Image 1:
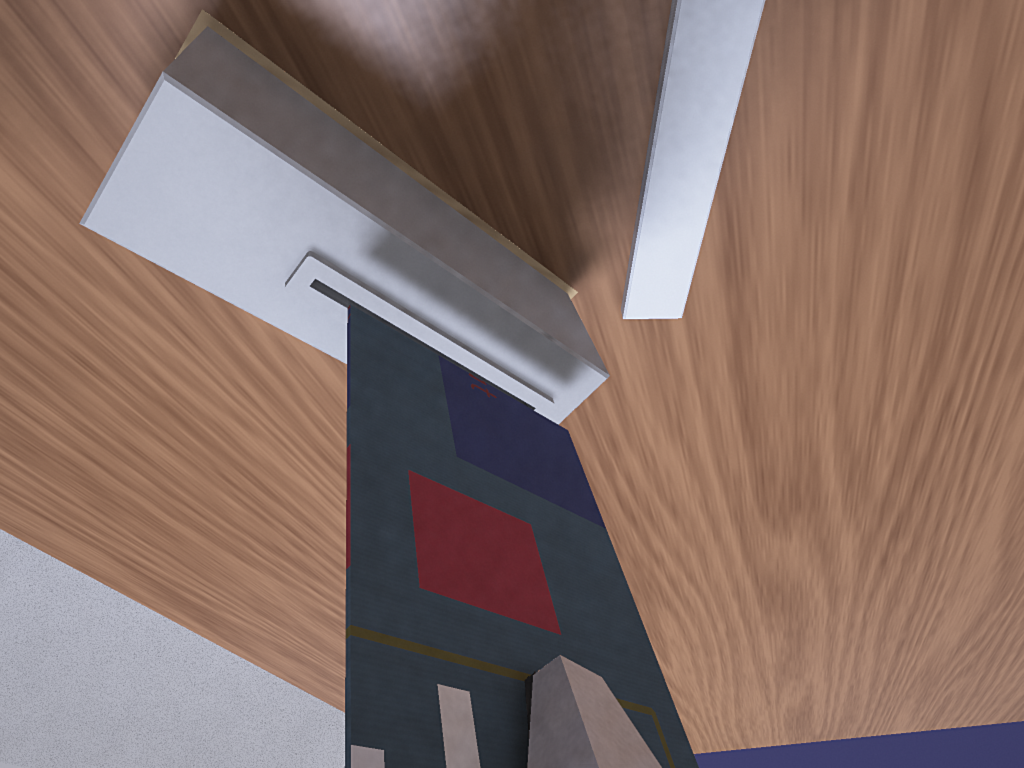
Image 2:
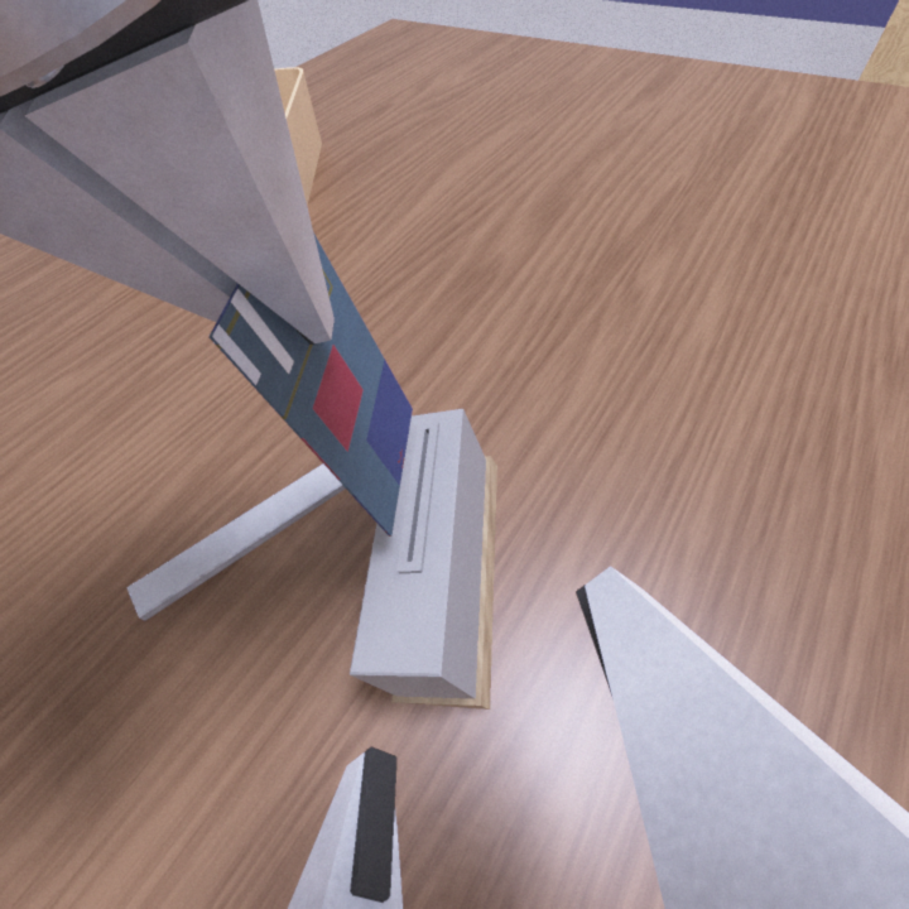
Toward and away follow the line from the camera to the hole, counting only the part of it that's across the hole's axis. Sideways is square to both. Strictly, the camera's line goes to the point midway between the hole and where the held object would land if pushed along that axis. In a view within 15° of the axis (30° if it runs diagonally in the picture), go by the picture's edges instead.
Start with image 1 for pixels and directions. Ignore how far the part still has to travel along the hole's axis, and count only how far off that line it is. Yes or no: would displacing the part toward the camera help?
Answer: Yes

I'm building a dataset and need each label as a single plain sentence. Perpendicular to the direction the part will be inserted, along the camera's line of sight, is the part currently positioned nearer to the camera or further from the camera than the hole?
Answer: It is positioned further from the camera.

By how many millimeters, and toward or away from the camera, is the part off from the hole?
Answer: 0.8 mm away from the camera.

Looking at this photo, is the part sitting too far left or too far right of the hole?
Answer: It's sitting too far right.
